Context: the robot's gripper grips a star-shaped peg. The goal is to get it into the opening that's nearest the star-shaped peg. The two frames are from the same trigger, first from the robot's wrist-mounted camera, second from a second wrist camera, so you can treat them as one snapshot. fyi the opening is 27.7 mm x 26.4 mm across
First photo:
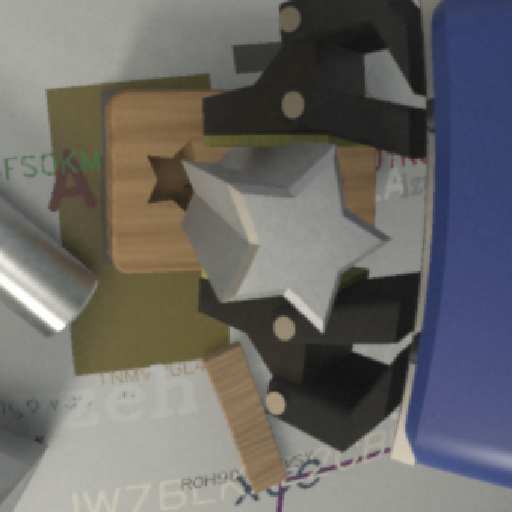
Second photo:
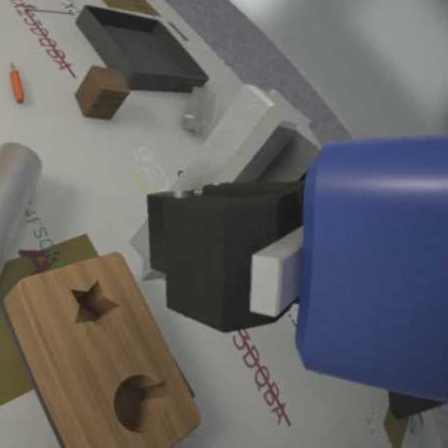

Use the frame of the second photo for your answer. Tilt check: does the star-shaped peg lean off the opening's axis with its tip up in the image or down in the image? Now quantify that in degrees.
Down, 8°
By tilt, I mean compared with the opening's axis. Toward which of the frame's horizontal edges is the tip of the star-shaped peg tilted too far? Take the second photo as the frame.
Toward the bottom edge
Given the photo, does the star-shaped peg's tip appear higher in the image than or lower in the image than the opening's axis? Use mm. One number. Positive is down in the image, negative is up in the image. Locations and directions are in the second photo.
-0.1
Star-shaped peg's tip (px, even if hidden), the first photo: (223, 191)
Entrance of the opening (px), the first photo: (179, 178)
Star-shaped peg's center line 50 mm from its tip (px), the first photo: (267, 219)
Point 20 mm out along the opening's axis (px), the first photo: (193, 182)
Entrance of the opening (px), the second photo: (94, 306)
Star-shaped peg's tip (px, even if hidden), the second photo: (159, 263)
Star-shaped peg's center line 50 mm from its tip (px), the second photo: (241, 171)
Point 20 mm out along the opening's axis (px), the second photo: (115, 292)
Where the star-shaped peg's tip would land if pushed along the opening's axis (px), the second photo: (94, 305)
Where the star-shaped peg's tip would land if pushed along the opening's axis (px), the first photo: (178, 178)
